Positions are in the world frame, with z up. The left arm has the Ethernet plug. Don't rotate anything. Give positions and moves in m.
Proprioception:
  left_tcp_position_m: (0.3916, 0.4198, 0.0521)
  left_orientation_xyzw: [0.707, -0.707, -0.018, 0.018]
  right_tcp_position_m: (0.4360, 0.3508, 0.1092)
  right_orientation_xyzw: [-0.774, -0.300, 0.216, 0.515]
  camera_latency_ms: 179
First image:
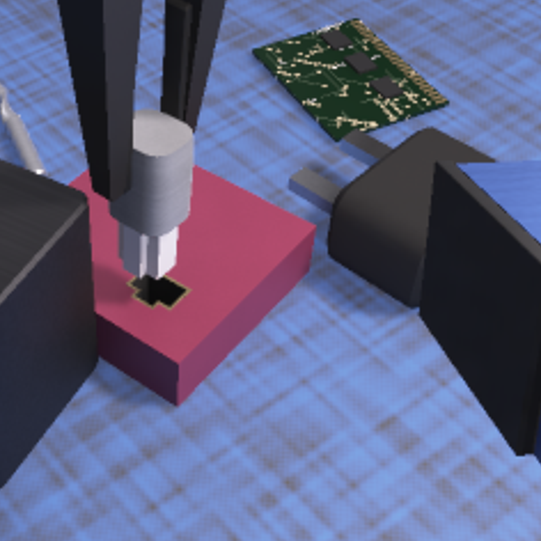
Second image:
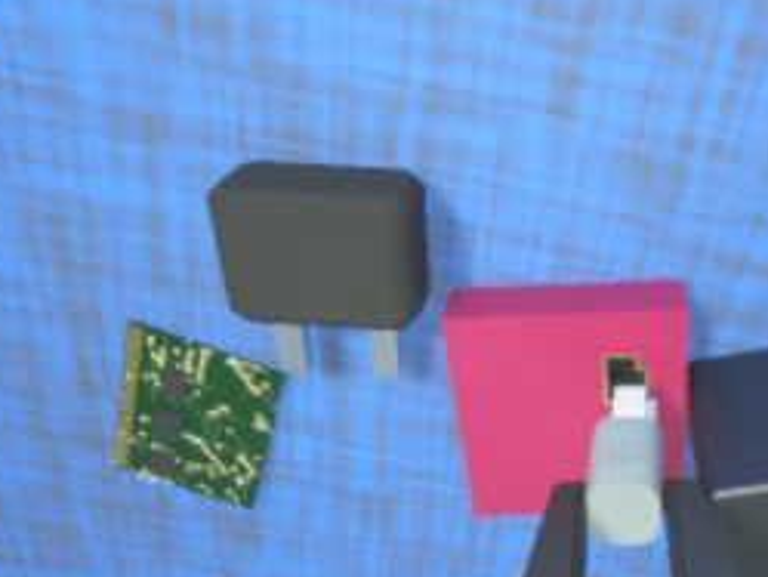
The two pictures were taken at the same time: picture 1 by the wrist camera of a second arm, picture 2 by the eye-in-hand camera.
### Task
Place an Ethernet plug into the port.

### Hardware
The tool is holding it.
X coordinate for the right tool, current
0.4360 m

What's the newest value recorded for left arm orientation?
[0.707, -0.707, -0.018, 0.018]

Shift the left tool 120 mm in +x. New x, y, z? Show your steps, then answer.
Now at (0.3916, 0.4198, 0.0521)
Move by (0.1200, 0.0000, 0.0000)
x: 0.3916 + 0.1200 = 0.5116
y: 0.4198 + 0.0000 = 0.4198
z: 0.0521 + 0.0000 = 0.0521
=> (0.5116, 0.4198, 0.0521)

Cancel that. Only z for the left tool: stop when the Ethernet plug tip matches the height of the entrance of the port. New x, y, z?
(0.3916, 0.4198, 0.0431)
